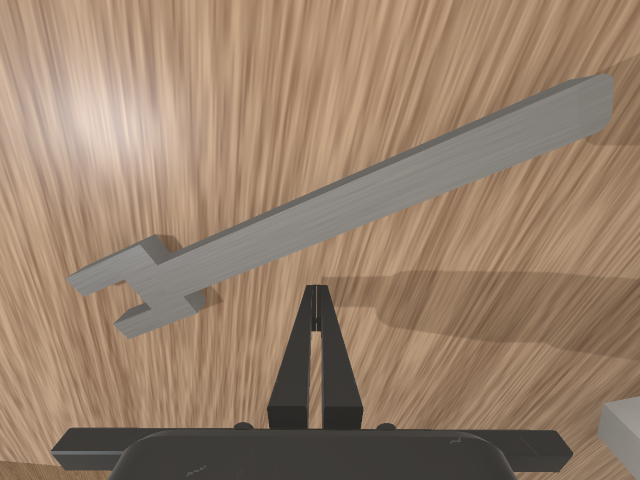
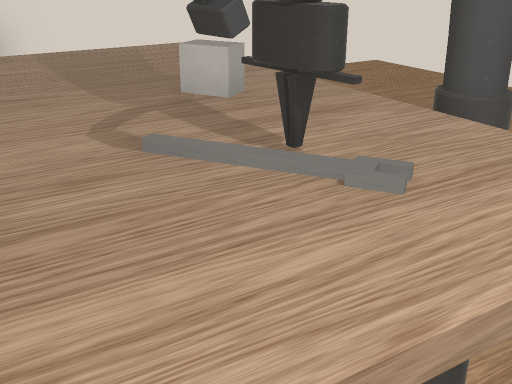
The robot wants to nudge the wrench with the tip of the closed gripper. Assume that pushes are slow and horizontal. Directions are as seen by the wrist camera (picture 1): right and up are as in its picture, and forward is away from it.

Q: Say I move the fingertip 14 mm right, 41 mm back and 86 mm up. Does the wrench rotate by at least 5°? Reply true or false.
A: true
